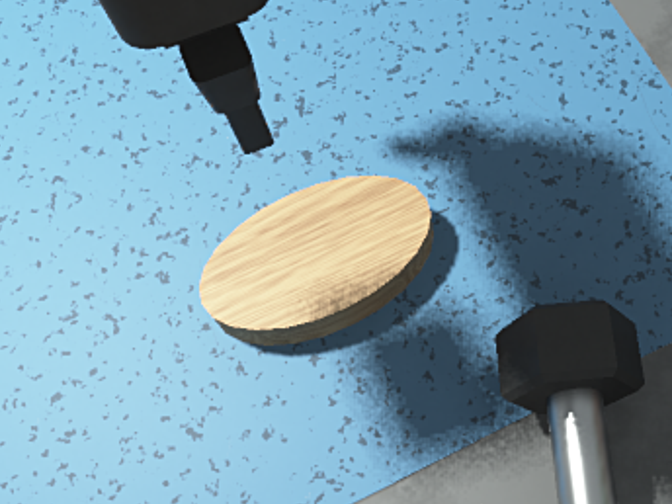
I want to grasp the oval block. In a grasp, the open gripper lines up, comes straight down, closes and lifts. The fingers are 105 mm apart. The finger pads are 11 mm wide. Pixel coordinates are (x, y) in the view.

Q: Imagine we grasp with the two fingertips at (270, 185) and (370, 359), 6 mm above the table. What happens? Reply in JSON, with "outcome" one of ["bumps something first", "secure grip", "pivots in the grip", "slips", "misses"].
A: {"outcome": "secure grip"}
